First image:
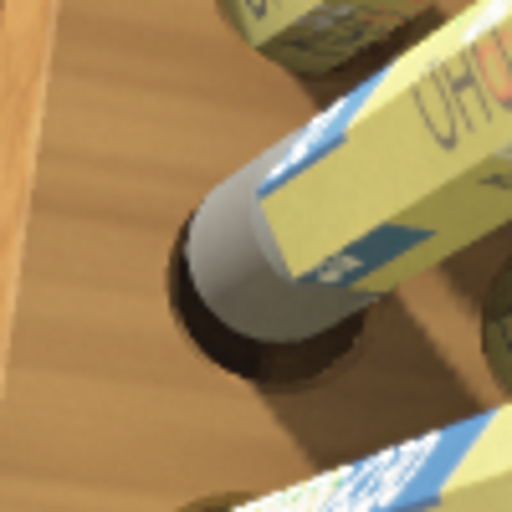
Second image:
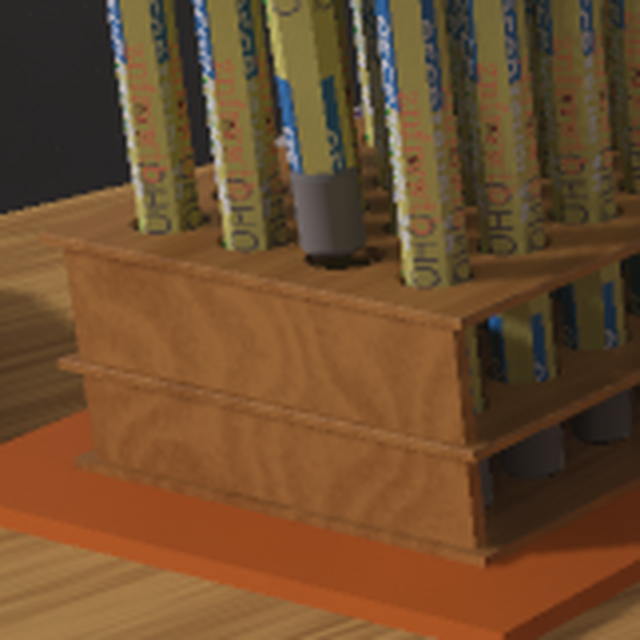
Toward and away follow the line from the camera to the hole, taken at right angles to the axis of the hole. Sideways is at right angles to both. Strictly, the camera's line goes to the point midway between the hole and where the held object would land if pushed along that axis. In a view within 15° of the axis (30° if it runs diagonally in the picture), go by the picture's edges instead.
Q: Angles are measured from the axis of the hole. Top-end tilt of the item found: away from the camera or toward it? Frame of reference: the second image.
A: The top end is tilted 2° away from the camera.
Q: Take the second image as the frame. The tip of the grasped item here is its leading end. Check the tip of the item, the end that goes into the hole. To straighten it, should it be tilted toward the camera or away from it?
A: Away from it
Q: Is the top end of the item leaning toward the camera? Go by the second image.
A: No
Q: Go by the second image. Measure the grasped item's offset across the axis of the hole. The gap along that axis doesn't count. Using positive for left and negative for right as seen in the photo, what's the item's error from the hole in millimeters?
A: +2 mm
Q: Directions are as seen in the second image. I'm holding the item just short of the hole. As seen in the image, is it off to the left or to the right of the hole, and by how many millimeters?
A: To the left, 2 mm
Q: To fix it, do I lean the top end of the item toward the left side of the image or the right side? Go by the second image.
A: Right side
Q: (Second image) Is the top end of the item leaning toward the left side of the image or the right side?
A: Left side
